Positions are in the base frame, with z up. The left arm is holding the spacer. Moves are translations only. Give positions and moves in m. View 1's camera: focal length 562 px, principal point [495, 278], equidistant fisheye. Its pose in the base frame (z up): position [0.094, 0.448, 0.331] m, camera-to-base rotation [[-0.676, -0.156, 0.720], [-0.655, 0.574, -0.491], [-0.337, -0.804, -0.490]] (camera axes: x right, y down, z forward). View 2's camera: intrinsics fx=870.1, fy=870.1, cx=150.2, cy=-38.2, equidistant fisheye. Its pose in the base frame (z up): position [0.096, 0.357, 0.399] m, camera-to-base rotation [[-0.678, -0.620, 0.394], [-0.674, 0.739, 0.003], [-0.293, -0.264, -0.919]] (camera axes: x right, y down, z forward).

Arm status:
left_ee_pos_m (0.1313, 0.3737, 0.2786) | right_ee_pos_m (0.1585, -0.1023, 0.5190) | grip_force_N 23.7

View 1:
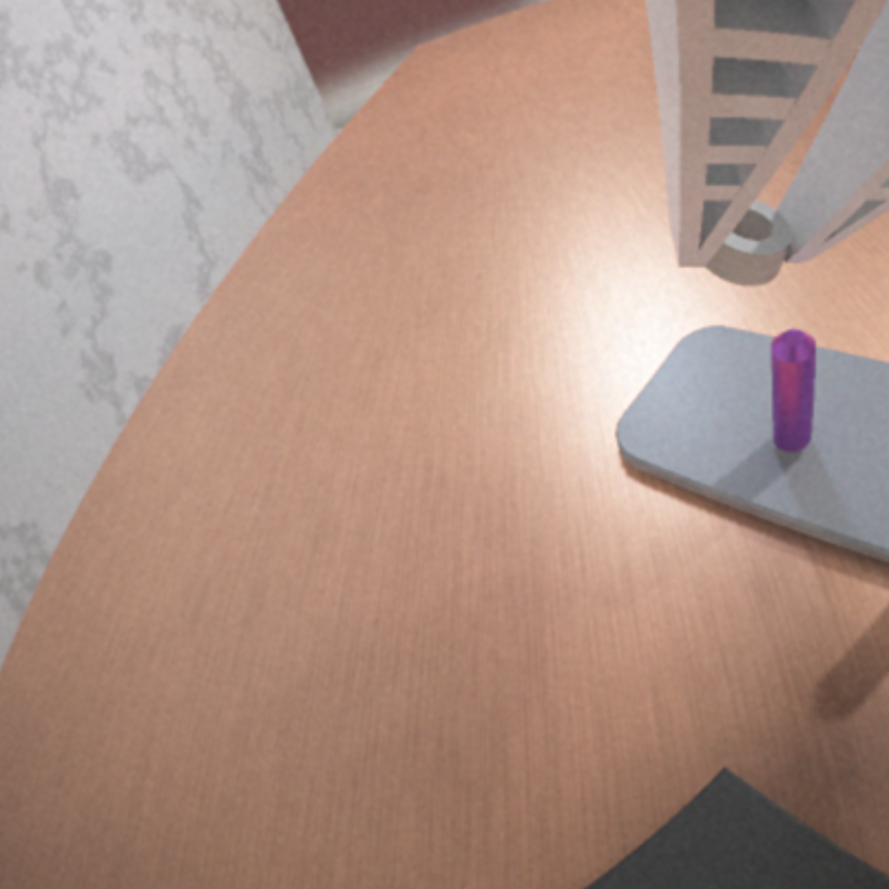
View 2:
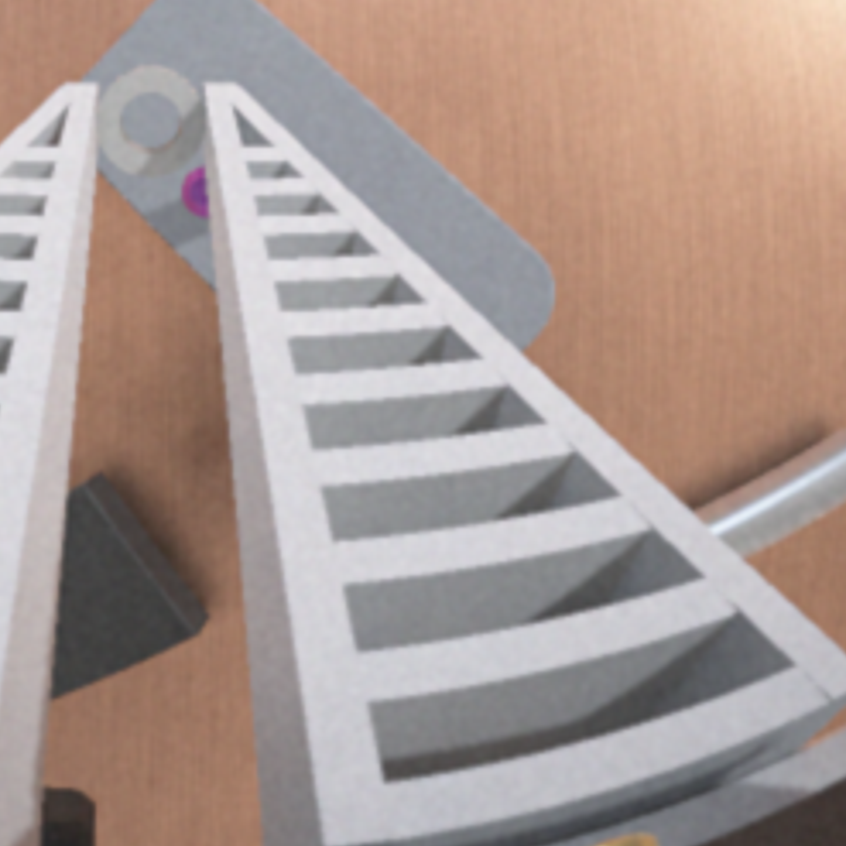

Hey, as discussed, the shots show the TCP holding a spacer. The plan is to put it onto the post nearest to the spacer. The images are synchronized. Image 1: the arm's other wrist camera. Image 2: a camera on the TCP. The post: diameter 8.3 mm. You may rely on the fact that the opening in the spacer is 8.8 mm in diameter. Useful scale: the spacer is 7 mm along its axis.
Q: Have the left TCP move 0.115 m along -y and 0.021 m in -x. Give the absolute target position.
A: (0.1103, 0.2587, 0.2786)
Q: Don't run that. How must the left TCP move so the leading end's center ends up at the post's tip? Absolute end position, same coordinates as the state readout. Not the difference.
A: (0.1201, 0.3778, 0.2667)
